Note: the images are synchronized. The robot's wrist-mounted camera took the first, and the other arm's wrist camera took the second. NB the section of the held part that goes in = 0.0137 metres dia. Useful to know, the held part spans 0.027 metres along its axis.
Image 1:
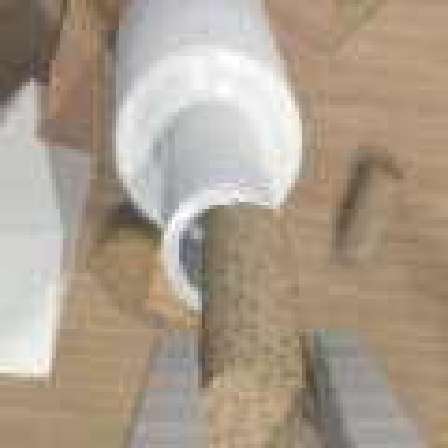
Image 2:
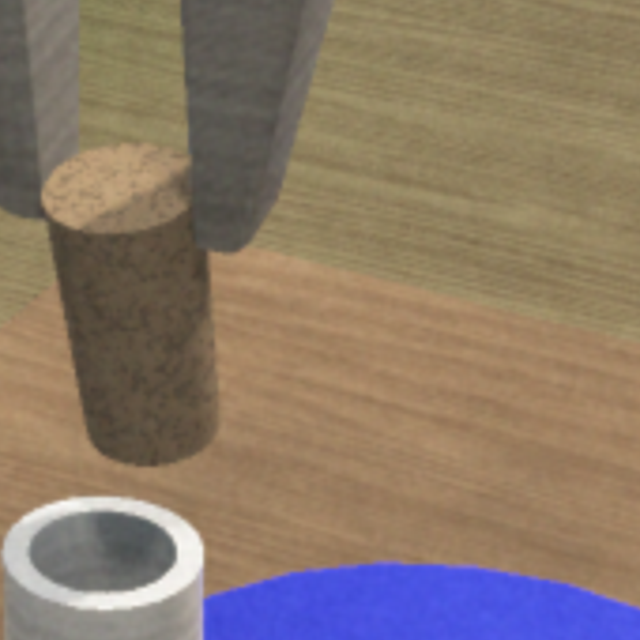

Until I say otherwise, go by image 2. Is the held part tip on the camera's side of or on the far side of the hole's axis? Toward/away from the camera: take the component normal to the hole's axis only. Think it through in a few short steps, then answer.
Image 2: leading end at (153, 423), hole at (102, 551)
Image 1: leading end at (246, 242), hole at (223, 252)
Let g be the gap along the axis, d the offset away from image 2's camera, and s the offset to the right in image 2
s ≈ 4.8 mm
In image 2 it looks 11.9 mm out along the axis: 0.83 g + 0.55 d - 0.01 s = 11.9
In image 1 it looks -0.7 mm out along the axis: 0.52 g - 0.83 d - 0.19 s = -0.7
Solving: g = 10.3 mm, d = 6.2 mm
So: far side

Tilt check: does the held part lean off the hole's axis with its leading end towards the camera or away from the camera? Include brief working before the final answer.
Leading end at (153, 423)
20 mm back along its center line: (130, 250)
If it were straight, that would be at (153, 236)
The difference has a component of 12.4 px towards the camera
At about 5.08 px/mm, that's 12.4 / 5.08 = 2.4 mm
Its tail end leans asin(2.4 / 20) = 7° that way, so its leading end points away from the camera
So: away

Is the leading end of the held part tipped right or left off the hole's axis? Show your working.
Leading end at (153, 423)
20 mm back along its center line: (130, 250)
If it were straight, that would be at (153, 236)
The difference has a component of 23.8 px left
At about 10.98 px/mm, that's 23.8 / 10.98 = 2.2 mm
Its tail end leans asin(2.2 / 20) = 6° that way, so its leading end points right
So: right

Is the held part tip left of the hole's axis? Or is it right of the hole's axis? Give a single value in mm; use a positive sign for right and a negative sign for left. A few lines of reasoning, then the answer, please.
Leading end at (153, 423), hole at (102, 551)
Gap along the axis ≈ 10.3 mm
Pushed straight in, it lands at (153, 516)
Its miss has a component of 51.0 px right
Scale that way ≈ 10.56 px/mm
Offset = 51.0 / 10.56 = 4.8 mm
So: +4.8
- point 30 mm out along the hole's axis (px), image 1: (245, 404)
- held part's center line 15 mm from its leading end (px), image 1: (252, 332)
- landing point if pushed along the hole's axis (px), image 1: (238, 201)

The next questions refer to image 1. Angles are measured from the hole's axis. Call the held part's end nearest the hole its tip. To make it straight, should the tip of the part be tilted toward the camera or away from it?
The tip should be tilted 8° away from the camera.

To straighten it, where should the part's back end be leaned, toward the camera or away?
It should be leaned toward the camera.

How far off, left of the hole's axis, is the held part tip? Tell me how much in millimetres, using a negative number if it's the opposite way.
-3.5

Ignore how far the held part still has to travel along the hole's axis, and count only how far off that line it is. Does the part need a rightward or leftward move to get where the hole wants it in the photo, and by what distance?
Leftward, 3.5 mm
